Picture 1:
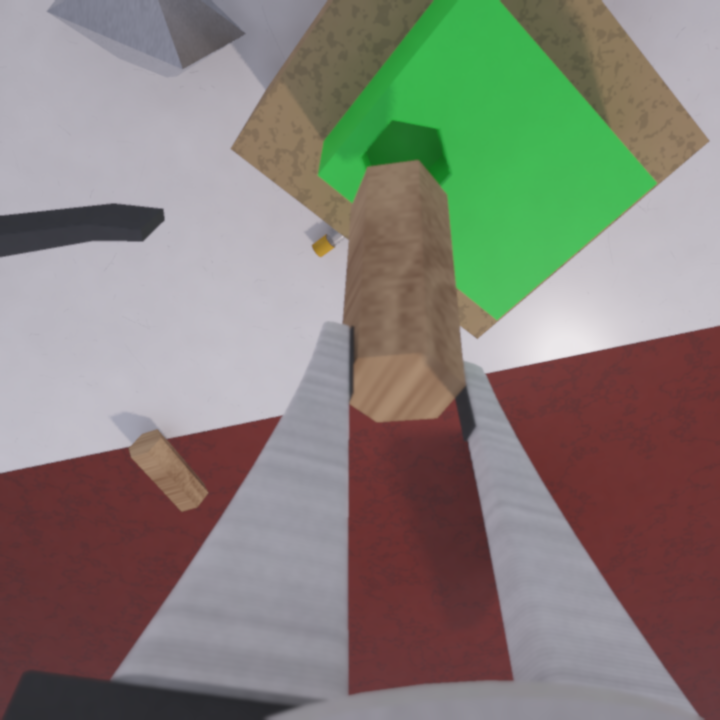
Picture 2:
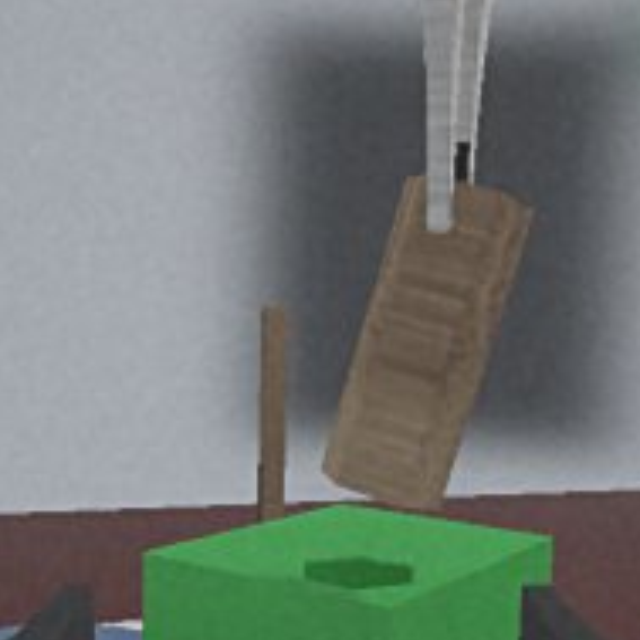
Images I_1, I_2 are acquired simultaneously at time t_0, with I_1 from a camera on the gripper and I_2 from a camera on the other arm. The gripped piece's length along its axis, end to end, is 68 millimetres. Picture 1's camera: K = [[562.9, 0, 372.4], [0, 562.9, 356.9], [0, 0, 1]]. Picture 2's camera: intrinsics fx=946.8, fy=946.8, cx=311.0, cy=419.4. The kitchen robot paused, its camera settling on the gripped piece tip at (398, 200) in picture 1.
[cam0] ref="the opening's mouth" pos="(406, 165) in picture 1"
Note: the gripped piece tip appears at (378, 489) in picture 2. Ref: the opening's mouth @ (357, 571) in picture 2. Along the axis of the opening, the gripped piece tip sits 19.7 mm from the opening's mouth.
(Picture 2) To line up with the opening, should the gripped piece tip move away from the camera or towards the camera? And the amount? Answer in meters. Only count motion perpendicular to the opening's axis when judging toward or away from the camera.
Away, 0.0029 m

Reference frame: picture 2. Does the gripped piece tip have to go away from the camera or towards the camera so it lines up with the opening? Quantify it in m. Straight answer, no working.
Away, 0.0029 m

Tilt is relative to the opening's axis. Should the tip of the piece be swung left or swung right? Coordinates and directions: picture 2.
It should be swung right.

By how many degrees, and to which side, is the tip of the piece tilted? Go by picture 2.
15° to the left

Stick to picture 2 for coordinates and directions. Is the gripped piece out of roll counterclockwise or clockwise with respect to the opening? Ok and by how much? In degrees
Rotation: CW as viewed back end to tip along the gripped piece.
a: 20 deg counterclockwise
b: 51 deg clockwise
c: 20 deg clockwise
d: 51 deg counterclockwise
a

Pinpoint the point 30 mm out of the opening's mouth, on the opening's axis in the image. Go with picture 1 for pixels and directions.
(413, 201)

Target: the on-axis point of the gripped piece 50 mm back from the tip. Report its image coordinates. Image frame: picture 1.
(399, 328)

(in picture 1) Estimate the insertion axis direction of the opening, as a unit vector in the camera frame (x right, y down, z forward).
[-0.02, -0.60, 0.80]

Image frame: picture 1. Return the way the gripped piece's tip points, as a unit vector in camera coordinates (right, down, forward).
[0.02, -0.78, 0.62]

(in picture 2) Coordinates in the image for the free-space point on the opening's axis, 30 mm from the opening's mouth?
(361, 442)

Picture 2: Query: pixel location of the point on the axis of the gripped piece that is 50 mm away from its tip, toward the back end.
(445, 274)

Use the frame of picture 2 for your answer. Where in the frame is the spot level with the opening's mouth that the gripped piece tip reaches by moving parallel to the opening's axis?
(375, 575)

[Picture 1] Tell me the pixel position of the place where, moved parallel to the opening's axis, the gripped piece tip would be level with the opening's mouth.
(395, 177)
